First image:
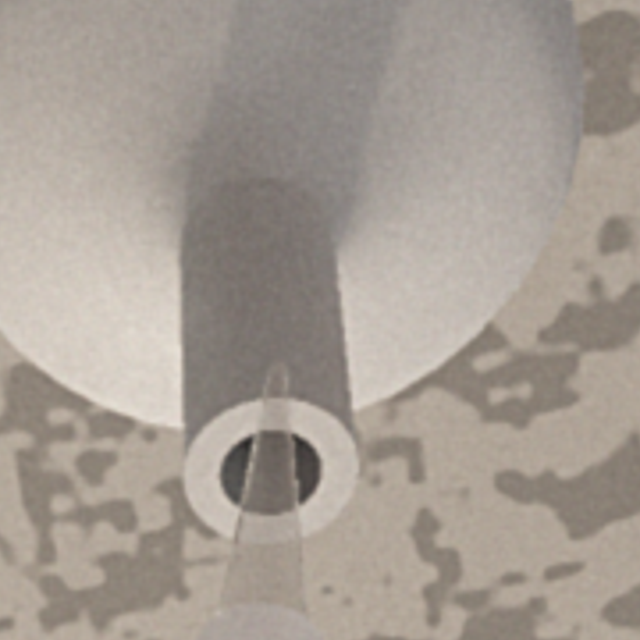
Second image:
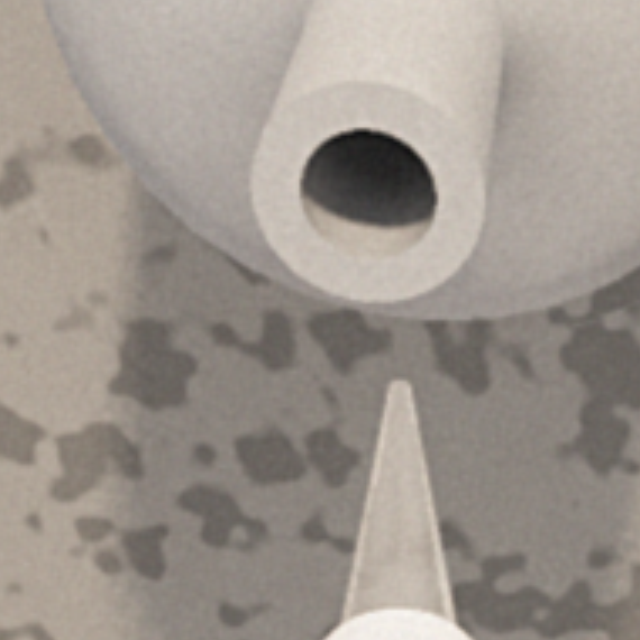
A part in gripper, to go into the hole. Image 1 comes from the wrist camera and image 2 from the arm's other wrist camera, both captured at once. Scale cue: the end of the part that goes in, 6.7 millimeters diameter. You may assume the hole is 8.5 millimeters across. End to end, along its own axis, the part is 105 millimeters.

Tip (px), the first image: (277,370)
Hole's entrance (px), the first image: (270,473)
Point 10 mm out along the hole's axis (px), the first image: (275,549)
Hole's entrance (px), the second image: (368,194)
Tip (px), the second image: (399,389)
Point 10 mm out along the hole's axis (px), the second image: (353,257)
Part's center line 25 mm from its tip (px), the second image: (399,592)
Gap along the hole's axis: 3 mm
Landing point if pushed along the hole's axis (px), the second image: (403,367)
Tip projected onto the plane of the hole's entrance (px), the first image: (276,347)
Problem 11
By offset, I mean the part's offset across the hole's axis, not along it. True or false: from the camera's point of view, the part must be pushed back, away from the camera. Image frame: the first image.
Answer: True
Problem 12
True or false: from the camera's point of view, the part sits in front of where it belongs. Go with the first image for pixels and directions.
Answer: True
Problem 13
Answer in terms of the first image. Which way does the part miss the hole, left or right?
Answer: right
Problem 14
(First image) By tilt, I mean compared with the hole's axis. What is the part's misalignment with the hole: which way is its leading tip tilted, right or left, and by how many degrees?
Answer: Right, 4 degrees
